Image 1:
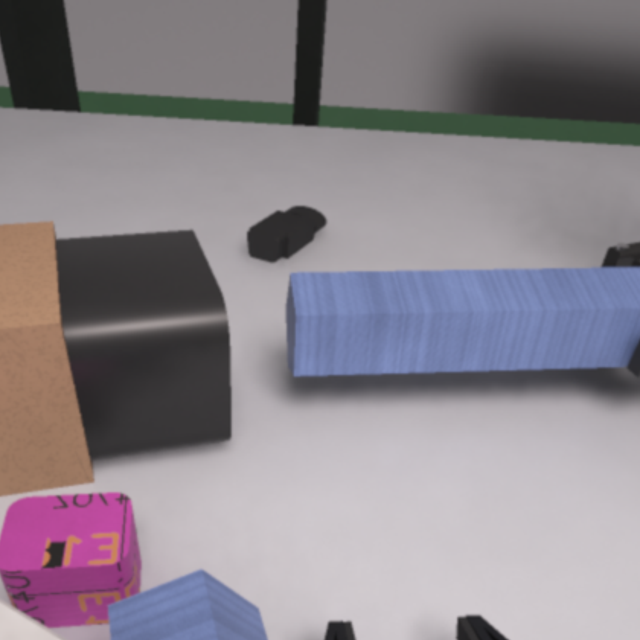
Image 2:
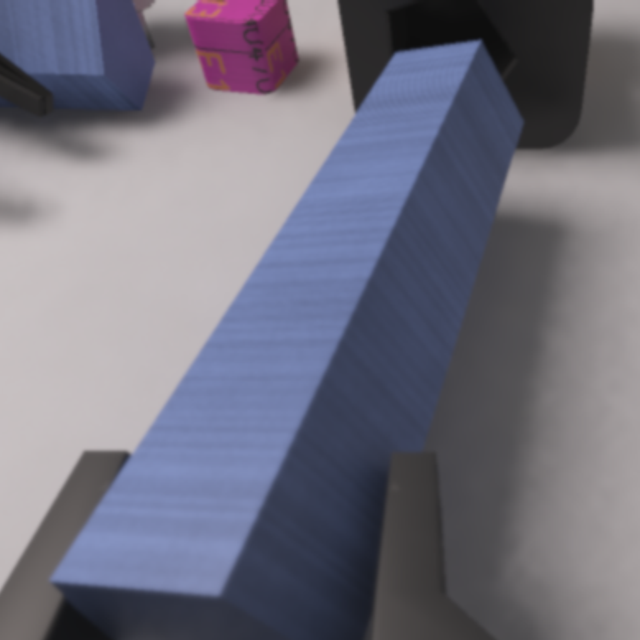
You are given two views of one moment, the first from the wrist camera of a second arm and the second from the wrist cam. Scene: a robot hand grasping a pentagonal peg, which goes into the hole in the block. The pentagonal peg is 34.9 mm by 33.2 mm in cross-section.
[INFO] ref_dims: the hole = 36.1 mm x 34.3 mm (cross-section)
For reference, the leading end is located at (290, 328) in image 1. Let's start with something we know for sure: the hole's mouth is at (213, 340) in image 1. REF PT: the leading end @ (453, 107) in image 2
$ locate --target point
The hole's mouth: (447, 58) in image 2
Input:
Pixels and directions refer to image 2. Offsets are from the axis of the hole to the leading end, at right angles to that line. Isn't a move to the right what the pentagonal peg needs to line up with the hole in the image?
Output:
No

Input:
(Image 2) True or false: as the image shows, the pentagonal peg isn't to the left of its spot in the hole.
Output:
True

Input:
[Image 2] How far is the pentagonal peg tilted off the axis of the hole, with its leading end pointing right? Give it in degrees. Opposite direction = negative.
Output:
10

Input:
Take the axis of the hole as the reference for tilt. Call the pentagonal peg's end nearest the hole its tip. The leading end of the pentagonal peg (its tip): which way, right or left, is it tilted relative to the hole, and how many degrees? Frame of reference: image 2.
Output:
Right, 10°

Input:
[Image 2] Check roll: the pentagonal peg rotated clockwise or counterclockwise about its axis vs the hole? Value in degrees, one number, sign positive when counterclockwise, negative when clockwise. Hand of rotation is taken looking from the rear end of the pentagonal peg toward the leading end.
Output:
-5

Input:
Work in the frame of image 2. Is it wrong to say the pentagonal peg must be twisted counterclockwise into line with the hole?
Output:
No
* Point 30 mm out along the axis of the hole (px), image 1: (298, 331)
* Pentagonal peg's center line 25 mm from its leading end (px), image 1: (361, 326)
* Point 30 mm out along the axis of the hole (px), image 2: (442, 111)
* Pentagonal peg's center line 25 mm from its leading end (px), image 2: (429, 158)
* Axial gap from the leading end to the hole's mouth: 28 mm
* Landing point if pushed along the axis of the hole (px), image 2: (456, 58)
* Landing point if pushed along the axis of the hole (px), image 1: (211, 336)
